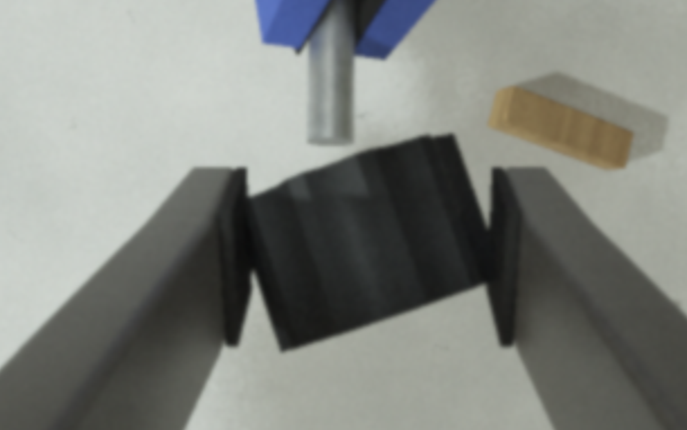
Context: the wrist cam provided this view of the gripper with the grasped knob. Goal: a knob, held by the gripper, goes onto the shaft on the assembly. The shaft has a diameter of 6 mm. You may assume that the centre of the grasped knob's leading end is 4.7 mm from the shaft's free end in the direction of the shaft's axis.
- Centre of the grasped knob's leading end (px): (344, 174)
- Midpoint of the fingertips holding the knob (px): (369, 229)
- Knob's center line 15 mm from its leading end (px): (385, 294)
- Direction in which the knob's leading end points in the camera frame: [-0.32, -0.94, 0.06]
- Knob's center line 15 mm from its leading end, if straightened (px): (343, 301)
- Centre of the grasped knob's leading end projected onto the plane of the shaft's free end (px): (344, 135)

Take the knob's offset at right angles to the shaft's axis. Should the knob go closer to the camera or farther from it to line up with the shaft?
Farther

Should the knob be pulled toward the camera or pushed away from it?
pushed

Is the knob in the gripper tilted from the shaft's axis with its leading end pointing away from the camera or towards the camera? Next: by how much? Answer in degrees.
Towards, 1 deg

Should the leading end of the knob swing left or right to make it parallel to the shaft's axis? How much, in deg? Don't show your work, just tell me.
Right, 19 deg

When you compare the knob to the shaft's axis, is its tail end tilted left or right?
Right

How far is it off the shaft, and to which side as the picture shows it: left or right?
1.7 mm to the right

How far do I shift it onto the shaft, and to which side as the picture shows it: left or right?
1.7 mm to the left
